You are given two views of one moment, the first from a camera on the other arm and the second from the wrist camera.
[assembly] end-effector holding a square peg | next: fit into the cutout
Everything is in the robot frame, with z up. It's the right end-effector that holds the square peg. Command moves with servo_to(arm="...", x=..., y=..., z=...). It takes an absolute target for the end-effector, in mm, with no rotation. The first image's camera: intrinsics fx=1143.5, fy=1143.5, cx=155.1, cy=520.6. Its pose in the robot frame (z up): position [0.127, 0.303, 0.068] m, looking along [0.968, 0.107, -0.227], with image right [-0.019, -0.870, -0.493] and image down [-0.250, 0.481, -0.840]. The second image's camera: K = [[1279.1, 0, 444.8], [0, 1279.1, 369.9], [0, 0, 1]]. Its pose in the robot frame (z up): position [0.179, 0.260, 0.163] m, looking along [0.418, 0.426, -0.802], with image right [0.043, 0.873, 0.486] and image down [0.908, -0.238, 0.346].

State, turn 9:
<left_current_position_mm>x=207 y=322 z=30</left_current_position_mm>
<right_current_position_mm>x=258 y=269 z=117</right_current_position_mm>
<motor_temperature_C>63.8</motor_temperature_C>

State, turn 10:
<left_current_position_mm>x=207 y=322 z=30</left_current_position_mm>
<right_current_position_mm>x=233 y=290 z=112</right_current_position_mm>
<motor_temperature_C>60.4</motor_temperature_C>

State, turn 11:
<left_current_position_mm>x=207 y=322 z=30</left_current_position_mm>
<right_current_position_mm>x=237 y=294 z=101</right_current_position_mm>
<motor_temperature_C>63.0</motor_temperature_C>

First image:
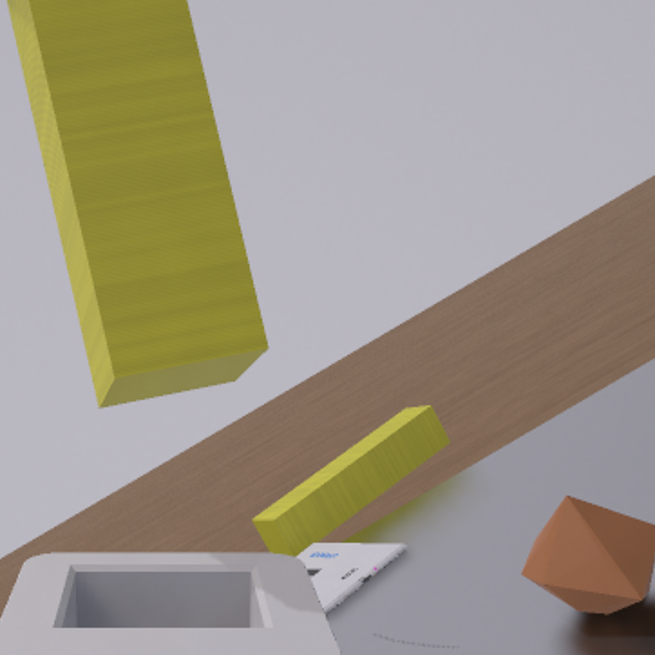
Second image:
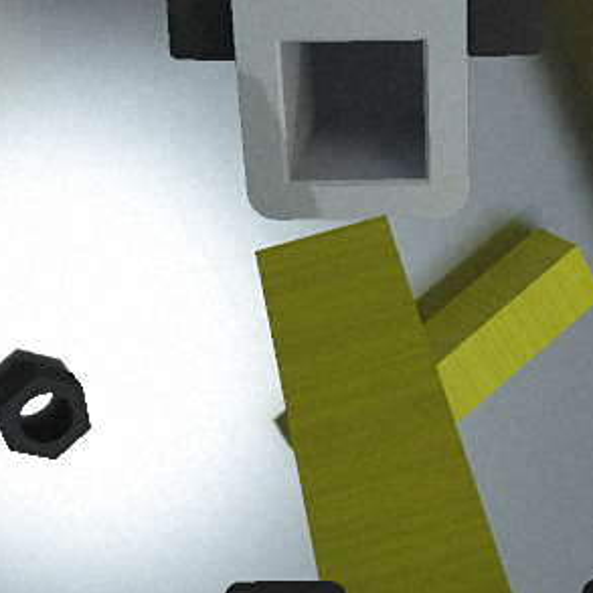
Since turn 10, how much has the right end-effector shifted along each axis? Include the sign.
x=4 y=4 z=-11
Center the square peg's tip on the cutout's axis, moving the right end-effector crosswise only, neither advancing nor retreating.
servo_to(arm="right", x=224, y=295, z=102)
